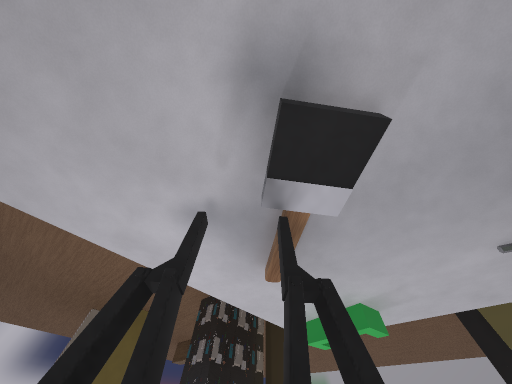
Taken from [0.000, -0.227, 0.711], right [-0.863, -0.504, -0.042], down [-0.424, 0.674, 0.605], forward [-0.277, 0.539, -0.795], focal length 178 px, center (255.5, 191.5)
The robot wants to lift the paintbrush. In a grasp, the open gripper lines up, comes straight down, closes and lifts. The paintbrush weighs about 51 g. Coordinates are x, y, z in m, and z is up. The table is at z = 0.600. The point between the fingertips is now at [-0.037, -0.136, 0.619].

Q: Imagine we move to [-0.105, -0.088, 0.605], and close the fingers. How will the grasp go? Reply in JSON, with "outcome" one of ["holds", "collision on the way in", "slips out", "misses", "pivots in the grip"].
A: {"outcome": "holds"}
